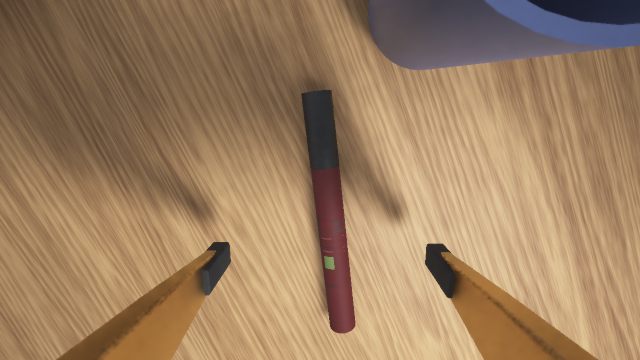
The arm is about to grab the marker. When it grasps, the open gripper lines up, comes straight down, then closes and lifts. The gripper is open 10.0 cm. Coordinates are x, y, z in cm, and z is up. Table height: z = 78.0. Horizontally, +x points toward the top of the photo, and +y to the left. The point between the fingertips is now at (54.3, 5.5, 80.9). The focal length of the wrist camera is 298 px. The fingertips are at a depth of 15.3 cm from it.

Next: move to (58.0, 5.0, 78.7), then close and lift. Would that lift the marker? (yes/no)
yes

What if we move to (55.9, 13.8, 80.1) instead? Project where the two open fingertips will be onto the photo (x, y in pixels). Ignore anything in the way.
(80, 217) and (264, 218)

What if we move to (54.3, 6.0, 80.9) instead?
(219, 252) and (413, 254)

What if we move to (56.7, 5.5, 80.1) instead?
(232, 204) and (423, 204)

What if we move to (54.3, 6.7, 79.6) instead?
(215, 242) and (394, 243)

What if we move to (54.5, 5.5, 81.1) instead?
(228, 250) and (427, 252)

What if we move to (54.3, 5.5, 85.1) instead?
(195, 301) and (461, 305)
